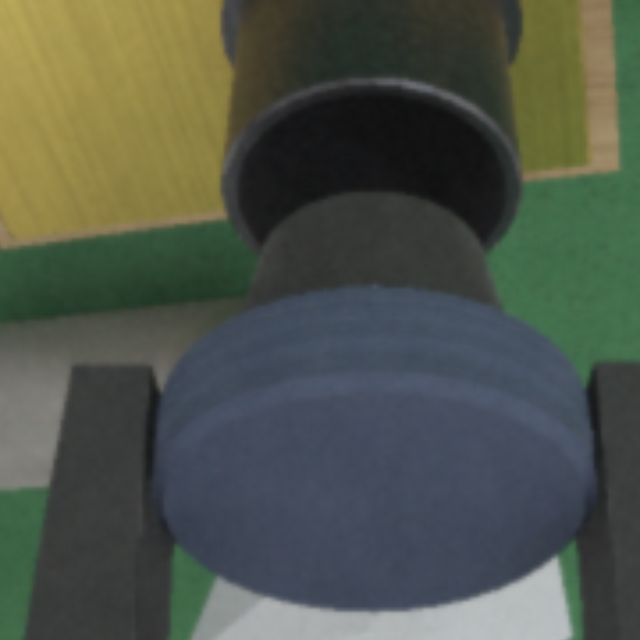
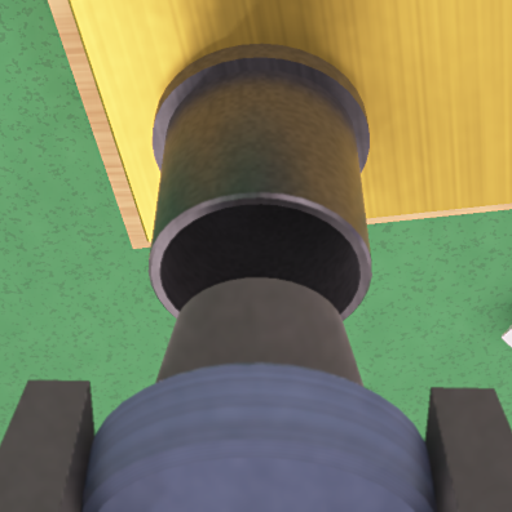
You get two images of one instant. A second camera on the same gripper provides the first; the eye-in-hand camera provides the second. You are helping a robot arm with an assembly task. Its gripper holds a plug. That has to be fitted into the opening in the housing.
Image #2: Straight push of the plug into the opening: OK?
Yes. It's lined up and straight, so push it straight in.
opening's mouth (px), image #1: x=371, y=197
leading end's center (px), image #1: x=372, y=271
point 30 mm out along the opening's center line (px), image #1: x=374, y=476
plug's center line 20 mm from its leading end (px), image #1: x=374, y=466
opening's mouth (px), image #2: x=259, y=276
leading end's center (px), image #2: x=259, y=335
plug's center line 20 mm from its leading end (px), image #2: x=258, y=505
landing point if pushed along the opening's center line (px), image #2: x=259, y=275
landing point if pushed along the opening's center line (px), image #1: x=372, y=198
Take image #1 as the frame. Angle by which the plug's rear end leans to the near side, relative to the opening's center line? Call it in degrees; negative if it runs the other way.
0
